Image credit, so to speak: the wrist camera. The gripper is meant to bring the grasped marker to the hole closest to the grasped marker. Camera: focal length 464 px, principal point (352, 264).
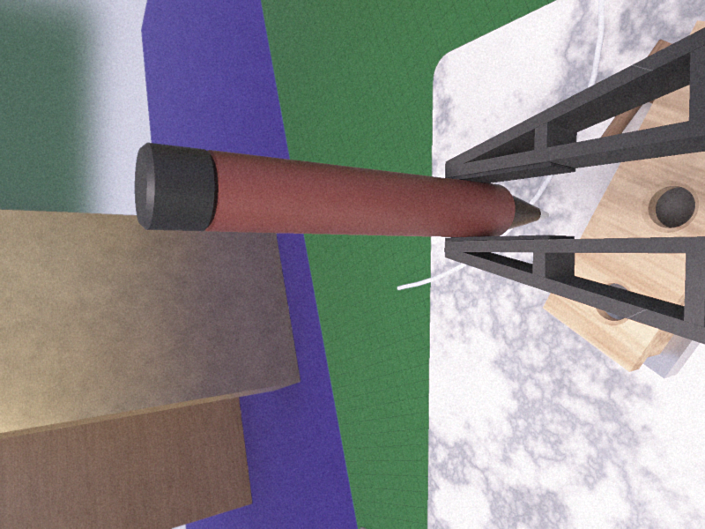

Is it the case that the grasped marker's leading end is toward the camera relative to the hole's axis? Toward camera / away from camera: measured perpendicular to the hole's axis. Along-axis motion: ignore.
No
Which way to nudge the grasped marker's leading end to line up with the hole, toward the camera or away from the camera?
Toward
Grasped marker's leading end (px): (547, 215)
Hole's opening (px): (668, 206)
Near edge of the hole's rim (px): (692, 208)
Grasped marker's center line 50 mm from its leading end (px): (427, 206)
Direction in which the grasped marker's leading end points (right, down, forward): [0.84, -0.01, 0.55]
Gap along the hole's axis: 61.8 mm
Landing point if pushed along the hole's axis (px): (644, 222)
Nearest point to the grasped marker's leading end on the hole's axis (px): (572, 195)
